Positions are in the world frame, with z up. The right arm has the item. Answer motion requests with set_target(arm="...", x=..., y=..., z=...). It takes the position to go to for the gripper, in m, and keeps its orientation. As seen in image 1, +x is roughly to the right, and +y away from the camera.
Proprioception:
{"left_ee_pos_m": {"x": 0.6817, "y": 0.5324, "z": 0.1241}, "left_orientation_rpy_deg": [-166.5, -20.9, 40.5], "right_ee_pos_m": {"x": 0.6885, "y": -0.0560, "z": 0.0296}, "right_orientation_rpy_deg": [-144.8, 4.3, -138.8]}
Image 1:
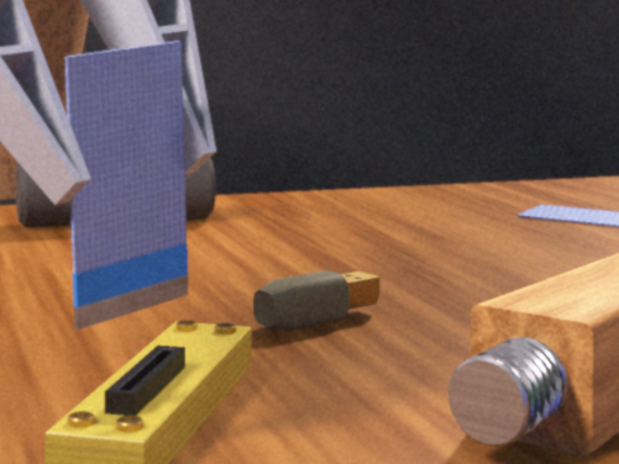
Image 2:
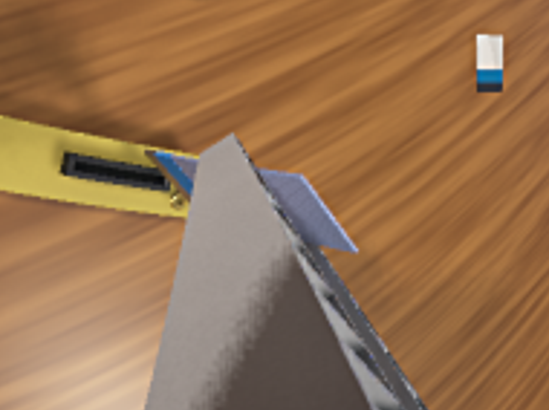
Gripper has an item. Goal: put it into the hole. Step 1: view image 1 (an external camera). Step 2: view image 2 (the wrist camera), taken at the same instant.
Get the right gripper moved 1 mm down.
set_target(arm="right", x=0.6885, y=-0.0560, z=0.0286)

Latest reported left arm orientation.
[-166.5, -20.9, 40.5]
